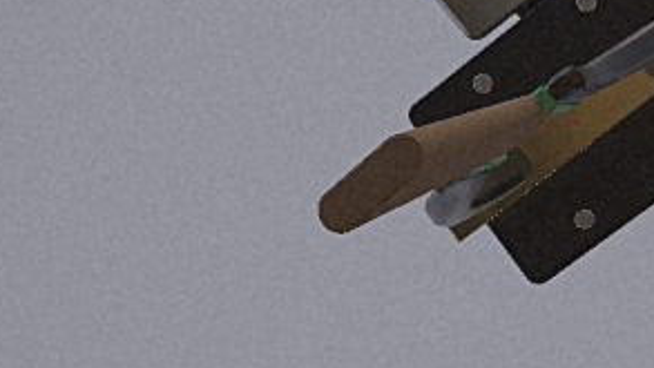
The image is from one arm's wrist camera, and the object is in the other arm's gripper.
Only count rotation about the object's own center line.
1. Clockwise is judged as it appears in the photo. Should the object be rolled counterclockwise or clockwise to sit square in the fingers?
Clockwise
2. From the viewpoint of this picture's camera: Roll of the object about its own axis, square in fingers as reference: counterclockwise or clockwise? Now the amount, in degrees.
2 degrees counterclockwise
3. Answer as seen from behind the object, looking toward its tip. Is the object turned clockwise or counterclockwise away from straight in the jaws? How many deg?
2 degrees clockwise
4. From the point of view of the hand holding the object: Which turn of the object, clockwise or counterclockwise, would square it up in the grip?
Counterclockwise
